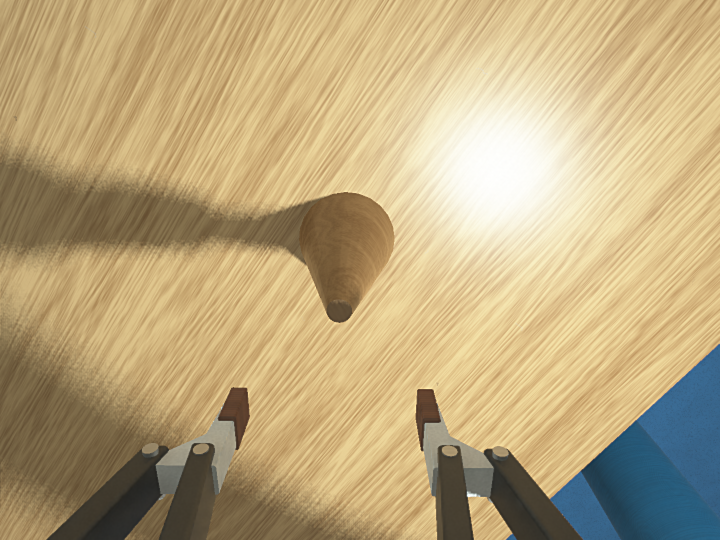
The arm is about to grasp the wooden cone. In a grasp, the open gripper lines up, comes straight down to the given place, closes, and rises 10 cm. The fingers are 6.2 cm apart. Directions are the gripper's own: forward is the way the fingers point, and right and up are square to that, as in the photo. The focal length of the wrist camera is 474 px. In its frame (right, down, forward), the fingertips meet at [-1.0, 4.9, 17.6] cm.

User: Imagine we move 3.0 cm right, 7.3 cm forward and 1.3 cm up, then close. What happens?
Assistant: A finger hits the wooden cone on the way in.

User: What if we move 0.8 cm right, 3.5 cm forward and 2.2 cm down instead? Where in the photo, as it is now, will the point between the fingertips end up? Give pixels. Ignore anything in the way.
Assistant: [356, 398]

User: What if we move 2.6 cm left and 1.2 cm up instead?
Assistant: [261, 374]

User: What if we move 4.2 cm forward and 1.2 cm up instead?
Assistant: [337, 323]

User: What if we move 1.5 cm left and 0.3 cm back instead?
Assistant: [289, 408]
